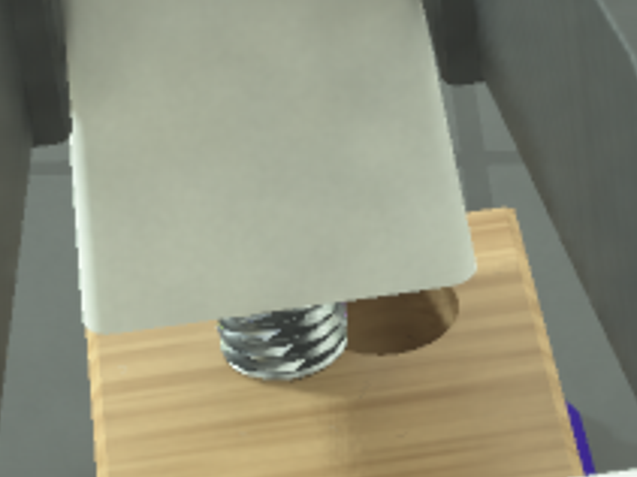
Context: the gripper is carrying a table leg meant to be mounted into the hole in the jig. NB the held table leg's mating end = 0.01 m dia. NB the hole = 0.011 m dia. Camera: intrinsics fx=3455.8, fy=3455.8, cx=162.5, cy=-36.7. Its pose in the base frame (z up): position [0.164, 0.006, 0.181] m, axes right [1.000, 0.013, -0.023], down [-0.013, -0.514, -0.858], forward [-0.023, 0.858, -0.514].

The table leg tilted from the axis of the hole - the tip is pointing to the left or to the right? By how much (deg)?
0°
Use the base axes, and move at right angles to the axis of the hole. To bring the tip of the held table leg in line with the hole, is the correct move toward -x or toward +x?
+x
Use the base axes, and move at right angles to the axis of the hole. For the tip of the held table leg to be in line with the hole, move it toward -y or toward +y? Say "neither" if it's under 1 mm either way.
+y
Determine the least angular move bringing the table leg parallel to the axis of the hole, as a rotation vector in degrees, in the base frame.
[0, 0, 0]
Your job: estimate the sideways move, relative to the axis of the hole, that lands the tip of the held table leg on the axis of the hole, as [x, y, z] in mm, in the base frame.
[7.8, 3.2, 0.9]
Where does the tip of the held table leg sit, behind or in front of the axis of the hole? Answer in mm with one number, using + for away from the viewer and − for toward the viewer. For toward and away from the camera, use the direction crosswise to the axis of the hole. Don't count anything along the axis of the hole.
-2.9
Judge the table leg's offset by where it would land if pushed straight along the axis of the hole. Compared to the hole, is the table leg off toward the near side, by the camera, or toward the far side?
Toward the near side, 2.9 mm.
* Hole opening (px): (387, 310)
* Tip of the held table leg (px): (285, 344)
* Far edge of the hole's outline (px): (380, 268)
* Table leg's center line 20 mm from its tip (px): (255, 128)
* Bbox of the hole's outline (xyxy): [315, 267, 459, 355]
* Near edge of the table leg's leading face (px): (289, 384)
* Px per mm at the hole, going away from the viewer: 7.9
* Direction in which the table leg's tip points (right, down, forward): [0.13, 0.85, 0.52]
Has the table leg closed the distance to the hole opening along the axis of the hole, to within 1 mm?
Yes
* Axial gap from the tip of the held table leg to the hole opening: 0.2 mm
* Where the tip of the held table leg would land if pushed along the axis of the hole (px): (285, 346)
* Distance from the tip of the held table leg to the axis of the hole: 8.5 mm
